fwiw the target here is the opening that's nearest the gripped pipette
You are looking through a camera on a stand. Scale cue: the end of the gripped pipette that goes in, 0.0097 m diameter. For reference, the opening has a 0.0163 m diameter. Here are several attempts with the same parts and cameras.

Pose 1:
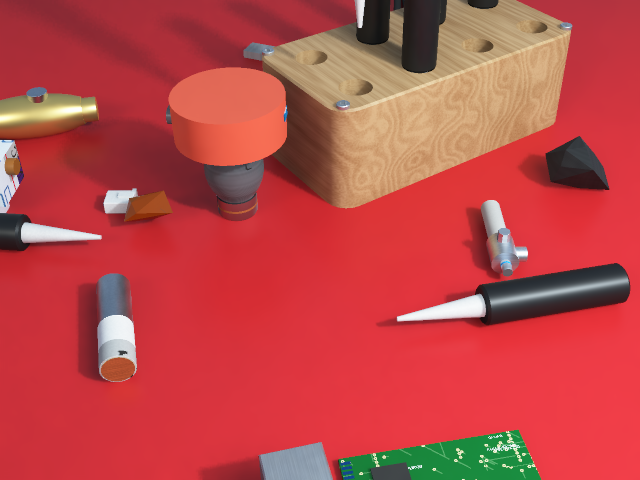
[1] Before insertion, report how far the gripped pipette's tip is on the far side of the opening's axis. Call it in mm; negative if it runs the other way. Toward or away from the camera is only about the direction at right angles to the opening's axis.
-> 1.0

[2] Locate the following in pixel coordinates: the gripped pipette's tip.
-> [359, 27]

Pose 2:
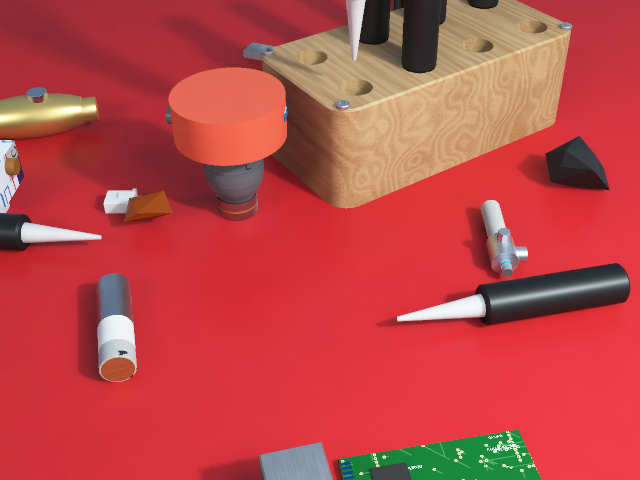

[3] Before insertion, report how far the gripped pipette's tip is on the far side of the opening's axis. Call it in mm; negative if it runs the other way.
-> -2.3

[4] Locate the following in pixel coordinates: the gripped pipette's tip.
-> [354, 59]

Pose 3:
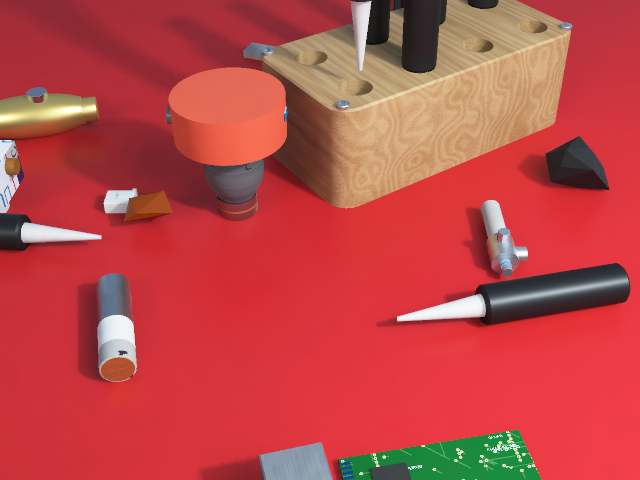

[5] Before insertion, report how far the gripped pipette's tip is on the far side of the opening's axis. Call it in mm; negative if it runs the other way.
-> 0.5

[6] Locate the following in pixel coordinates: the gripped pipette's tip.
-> [360, 69]

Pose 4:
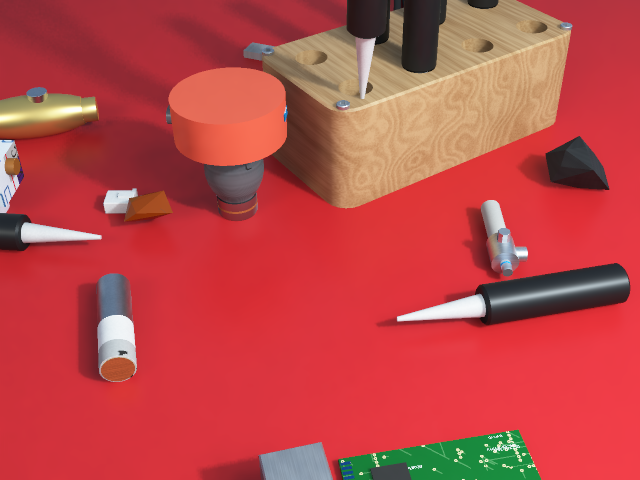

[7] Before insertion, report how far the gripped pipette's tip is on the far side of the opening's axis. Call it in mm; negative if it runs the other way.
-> -10.6

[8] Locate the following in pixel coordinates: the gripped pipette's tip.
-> [362, 97]

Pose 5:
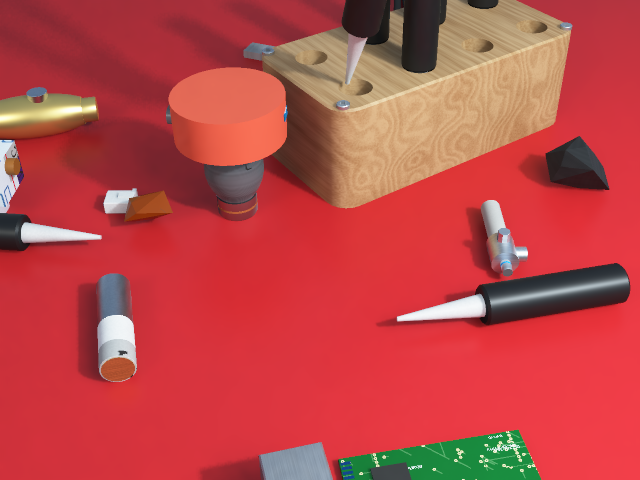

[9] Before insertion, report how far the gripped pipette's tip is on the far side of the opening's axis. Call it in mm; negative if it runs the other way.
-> 1.9

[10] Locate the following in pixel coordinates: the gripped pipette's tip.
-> [347, 83]

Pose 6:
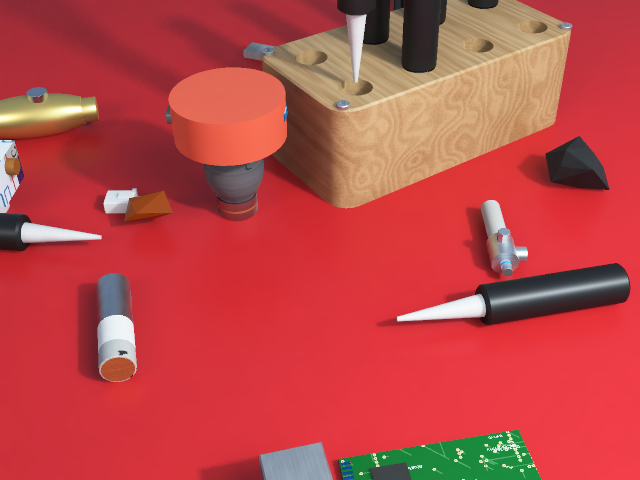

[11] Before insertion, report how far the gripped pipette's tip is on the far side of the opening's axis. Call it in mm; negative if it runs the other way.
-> 0.0

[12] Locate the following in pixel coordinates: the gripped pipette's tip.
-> [355, 81]

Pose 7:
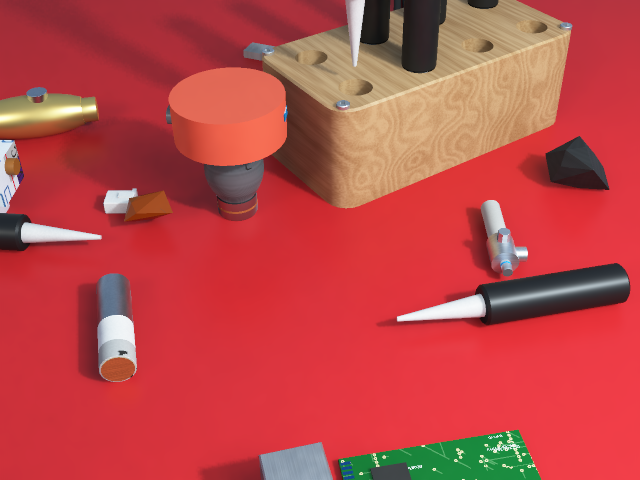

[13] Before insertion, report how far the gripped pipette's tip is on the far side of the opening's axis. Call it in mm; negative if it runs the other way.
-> 4.7

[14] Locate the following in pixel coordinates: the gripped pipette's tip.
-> [354, 65]

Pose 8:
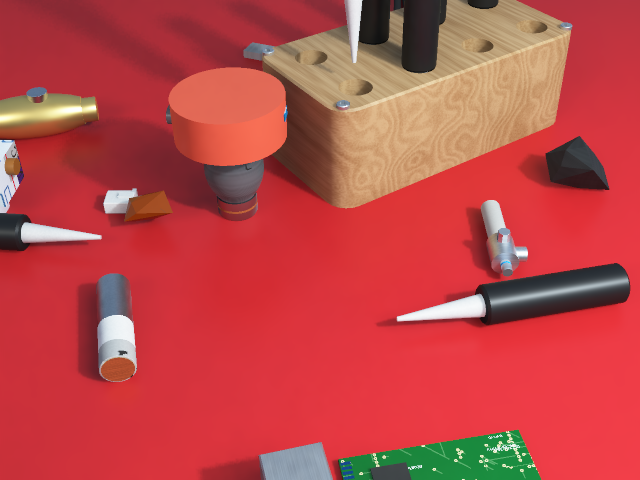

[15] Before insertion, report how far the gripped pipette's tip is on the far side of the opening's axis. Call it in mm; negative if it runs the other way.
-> 5.1

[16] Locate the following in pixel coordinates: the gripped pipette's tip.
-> [354, 62]
